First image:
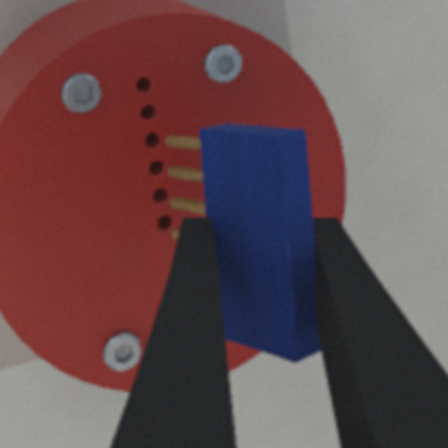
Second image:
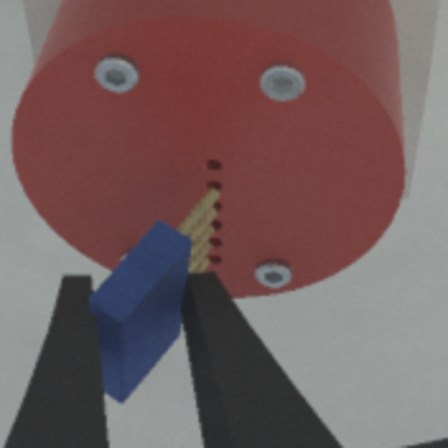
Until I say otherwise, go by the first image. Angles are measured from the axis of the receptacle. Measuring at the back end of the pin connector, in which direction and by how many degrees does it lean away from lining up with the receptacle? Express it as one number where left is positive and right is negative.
-25.3°
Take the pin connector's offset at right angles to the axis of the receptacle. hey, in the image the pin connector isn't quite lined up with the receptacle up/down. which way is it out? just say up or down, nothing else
down
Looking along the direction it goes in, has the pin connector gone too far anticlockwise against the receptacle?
No
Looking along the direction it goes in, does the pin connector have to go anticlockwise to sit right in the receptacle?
Yes
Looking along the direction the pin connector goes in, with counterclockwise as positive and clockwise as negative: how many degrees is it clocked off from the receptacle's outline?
-8.0°
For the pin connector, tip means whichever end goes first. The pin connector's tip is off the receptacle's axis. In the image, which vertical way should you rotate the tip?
Up
